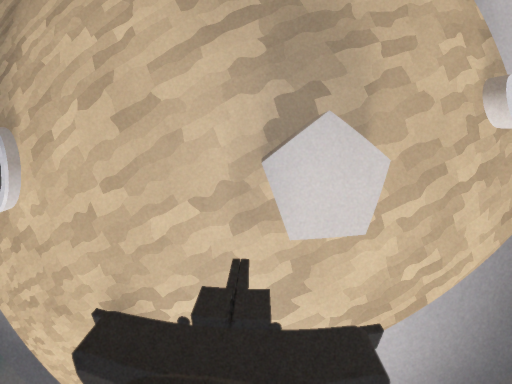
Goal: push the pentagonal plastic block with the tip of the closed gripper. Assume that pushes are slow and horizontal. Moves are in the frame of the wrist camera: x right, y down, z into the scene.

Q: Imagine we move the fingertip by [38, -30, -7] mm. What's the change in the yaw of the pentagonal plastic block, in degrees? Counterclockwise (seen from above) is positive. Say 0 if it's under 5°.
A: 10

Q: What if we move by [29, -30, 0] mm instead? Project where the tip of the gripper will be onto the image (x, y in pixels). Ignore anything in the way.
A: [289, 223]

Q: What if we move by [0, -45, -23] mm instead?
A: [237, 200]

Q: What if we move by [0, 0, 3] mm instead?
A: [241, 270]

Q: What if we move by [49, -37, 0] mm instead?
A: [321, 211]
